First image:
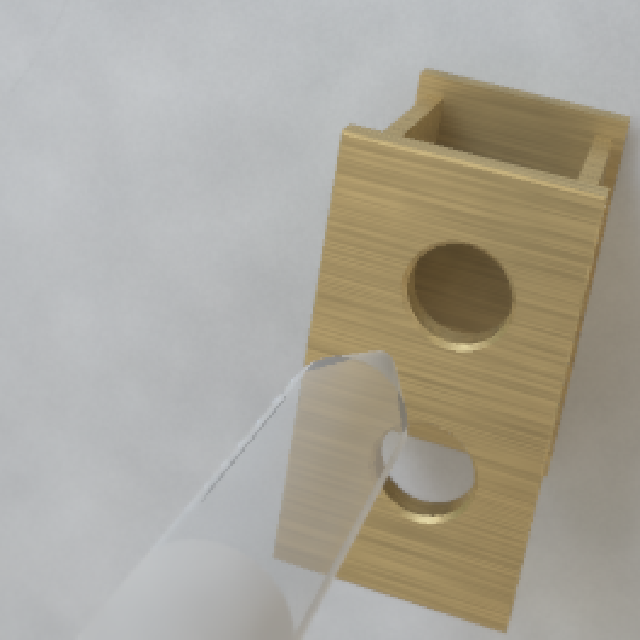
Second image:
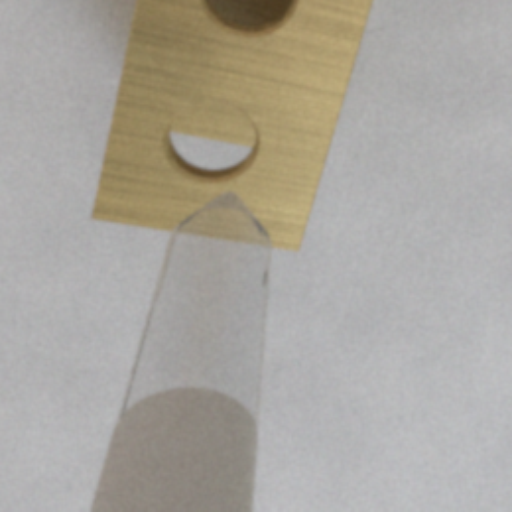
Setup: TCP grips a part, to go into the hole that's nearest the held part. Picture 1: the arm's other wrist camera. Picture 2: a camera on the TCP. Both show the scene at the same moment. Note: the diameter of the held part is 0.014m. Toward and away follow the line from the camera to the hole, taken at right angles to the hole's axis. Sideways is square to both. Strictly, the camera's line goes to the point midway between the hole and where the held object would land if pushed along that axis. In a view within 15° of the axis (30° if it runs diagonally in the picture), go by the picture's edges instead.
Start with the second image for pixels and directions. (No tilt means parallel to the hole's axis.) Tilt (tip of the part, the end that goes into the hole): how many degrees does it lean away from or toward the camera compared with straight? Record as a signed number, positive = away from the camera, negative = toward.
-2°
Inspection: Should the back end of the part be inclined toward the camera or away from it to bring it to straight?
The back end should be inclined 2° toward the camera.
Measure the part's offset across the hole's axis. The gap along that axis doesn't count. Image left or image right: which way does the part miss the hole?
Image right
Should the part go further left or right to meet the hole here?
left
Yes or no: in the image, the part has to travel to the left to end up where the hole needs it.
Yes
